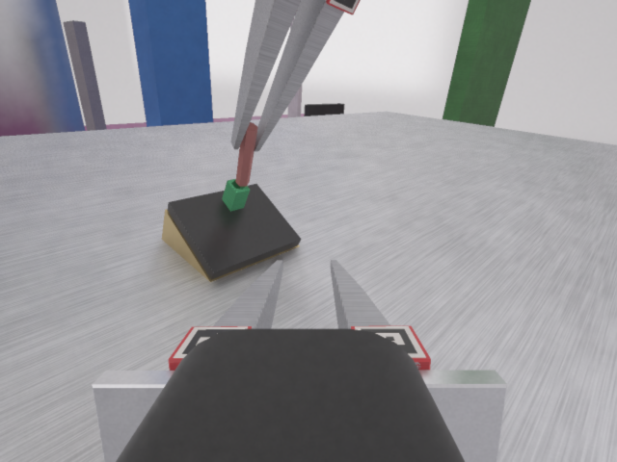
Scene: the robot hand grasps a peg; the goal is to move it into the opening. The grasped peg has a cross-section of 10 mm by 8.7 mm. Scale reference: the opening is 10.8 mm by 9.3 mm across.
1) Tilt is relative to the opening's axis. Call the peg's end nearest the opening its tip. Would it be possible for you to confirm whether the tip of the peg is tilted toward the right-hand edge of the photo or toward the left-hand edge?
It is tilted toward the right-hand edge.
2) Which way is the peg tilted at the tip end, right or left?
Right
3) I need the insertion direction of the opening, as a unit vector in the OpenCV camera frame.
[-0.36, 0.64, 0.67]
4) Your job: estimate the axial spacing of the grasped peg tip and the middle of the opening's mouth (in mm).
2.1
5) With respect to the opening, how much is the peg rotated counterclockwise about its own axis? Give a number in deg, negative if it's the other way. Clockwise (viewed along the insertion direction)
4
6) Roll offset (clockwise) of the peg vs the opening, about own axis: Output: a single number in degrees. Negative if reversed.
-4
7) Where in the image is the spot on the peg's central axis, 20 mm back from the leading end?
(245, 161)
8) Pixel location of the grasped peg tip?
(242, 181)
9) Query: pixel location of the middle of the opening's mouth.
(238, 184)
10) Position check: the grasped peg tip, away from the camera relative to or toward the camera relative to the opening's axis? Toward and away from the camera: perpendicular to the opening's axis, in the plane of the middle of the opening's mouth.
Away
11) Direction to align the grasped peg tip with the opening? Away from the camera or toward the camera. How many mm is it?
1.8 mm toward
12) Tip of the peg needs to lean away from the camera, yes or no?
No
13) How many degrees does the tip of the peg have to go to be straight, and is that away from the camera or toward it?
5°, toward the camera
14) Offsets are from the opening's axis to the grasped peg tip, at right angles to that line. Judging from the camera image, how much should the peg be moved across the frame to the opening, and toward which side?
2.0 mm toward the left
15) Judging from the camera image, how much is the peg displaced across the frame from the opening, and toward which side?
2.0 mm toward the right
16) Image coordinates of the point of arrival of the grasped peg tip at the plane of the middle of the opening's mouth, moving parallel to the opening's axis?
(241, 184)
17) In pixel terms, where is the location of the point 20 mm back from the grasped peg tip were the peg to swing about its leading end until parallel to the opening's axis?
(249, 160)
